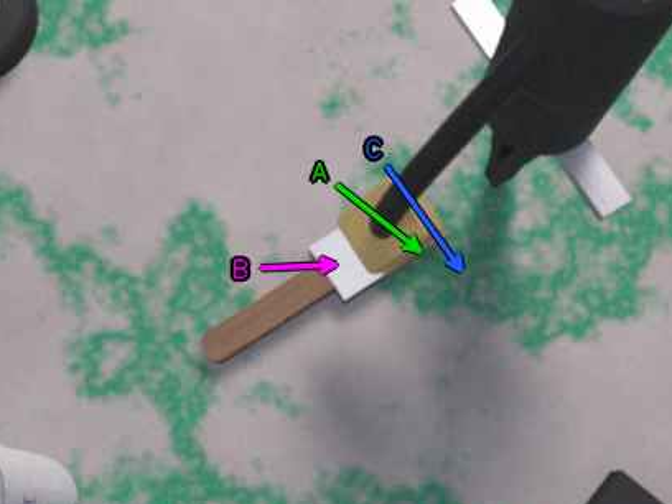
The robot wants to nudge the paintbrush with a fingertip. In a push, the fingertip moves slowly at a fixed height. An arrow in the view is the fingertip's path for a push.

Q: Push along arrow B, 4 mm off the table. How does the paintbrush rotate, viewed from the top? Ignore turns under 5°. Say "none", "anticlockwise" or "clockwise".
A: none
